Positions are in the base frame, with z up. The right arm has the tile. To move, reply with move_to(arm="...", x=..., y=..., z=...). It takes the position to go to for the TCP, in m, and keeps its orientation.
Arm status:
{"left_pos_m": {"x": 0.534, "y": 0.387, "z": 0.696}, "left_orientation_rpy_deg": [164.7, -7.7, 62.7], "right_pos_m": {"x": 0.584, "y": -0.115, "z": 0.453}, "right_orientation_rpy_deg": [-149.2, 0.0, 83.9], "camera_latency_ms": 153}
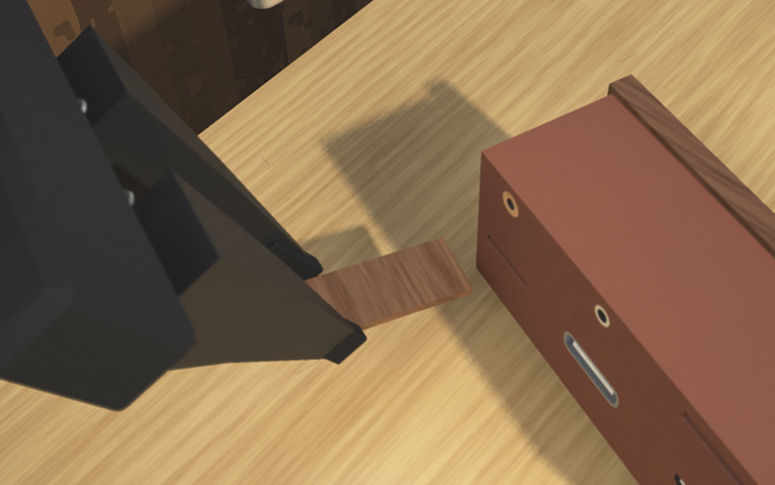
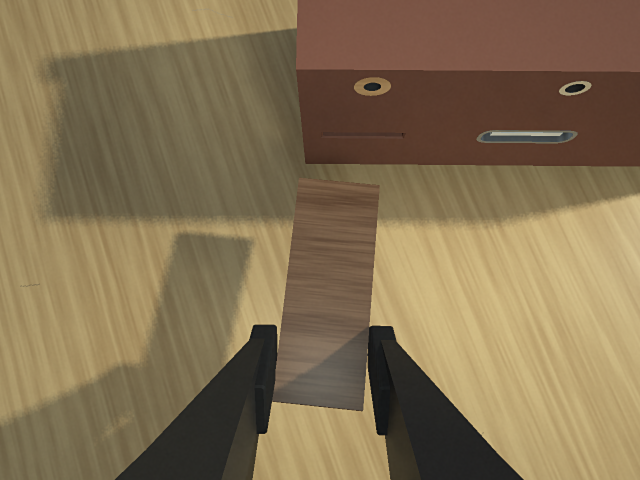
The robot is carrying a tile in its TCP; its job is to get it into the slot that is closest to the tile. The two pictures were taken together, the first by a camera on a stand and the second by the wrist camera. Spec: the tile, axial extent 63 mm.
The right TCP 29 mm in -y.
move_to(arm="right", x=0.584, y=-0.144, z=0.453)

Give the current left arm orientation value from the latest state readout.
[164.7, -7.7, 62.7]
